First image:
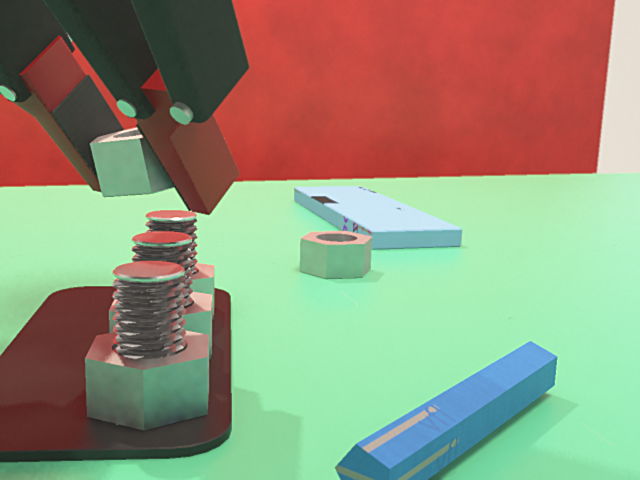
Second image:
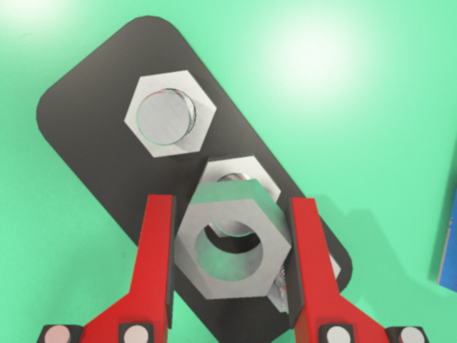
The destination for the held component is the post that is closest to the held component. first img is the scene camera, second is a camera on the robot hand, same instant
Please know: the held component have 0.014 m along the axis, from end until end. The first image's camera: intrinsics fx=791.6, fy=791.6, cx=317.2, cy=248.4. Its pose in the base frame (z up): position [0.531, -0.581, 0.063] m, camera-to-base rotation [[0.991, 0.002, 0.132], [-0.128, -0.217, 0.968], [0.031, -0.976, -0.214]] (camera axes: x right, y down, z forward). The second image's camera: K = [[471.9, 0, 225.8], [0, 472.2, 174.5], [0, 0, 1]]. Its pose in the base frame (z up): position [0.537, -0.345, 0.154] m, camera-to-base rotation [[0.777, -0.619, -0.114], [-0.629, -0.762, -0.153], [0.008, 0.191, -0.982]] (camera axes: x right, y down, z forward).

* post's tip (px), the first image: (161, 236)
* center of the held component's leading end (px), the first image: (157, 183)
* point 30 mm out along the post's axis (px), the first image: (160, 119)
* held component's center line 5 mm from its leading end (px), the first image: (152, 164)
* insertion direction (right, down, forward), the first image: [-0.03, 0.98, 0.21]
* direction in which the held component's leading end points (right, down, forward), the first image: [0.16, 0.95, 0.27]
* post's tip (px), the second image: (237, 211)
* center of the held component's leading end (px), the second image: (234, 226)
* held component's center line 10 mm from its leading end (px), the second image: (230, 244)
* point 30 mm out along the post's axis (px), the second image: (242, 246)
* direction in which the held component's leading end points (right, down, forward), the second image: [0.12, -0.34, 0.93]
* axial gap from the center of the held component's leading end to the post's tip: 13.8 mm
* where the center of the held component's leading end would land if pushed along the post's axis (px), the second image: (233, 212)
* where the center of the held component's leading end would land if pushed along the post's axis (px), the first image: (157, 236)

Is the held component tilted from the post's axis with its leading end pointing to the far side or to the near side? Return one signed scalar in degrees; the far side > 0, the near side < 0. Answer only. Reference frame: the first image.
1

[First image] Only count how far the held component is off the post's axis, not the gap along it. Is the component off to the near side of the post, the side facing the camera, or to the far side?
far

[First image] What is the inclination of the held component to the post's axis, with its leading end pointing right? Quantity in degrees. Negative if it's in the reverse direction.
11

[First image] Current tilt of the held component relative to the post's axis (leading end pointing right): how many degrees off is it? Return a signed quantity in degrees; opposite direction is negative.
11

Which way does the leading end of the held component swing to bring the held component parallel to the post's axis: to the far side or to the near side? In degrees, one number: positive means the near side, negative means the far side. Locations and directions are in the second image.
-8

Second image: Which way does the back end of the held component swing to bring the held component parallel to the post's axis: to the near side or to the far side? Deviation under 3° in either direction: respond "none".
near side

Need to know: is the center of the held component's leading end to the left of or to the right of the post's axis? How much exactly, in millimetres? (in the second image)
left, 1.4 mm

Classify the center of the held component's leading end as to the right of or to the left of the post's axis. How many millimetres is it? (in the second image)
left, 1.4 mm
